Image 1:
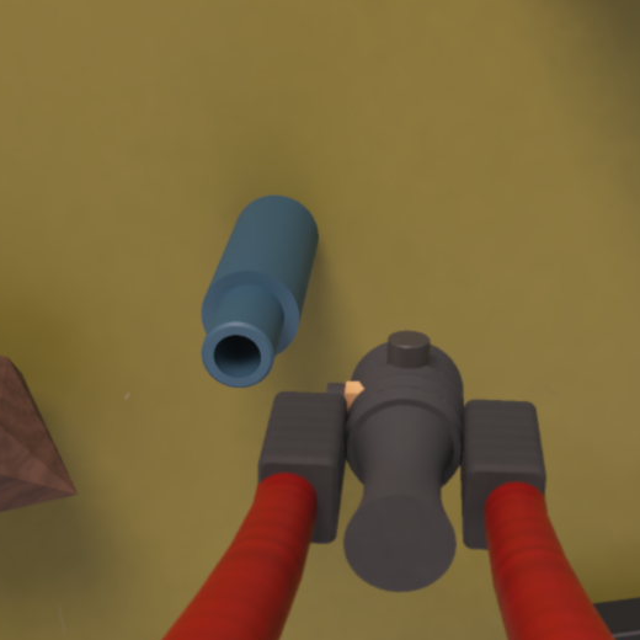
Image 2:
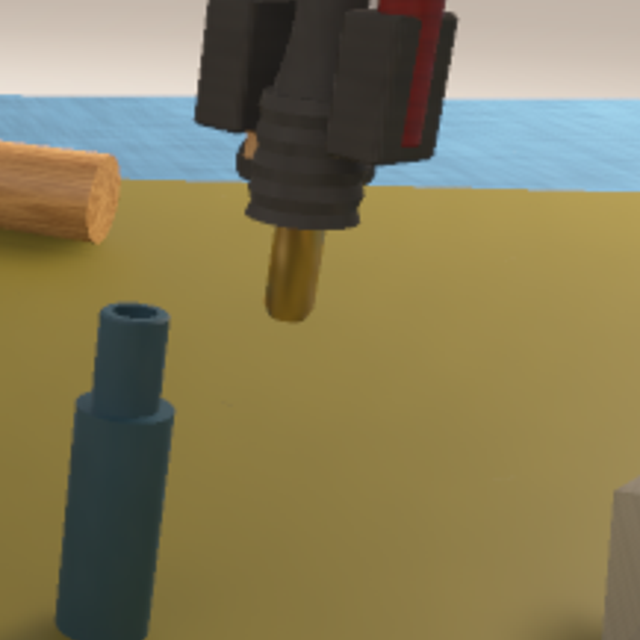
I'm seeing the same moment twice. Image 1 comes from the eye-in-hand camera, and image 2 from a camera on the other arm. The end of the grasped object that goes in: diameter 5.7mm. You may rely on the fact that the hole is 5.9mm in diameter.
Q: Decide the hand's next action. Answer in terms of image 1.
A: Shift the grasped object 20.4 mm to the left and 7.5 mm further from the camera. Then guide it straight in.
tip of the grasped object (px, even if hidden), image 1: [408, 347]
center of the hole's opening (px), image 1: [237, 356]
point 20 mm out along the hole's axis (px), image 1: [213, 428]
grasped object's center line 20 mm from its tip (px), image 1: [405, 421]
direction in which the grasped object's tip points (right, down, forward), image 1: [-0.03, -0.39, 0.92]
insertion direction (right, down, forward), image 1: [-0.03, -0.39, 0.92]
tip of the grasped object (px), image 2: [287, 317]
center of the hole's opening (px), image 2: [135, 311]
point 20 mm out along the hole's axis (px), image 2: [151, 161]
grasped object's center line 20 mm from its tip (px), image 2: [311, 151]
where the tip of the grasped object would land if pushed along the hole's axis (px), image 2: [281, 355]
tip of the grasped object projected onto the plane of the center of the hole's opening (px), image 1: [409, 332]
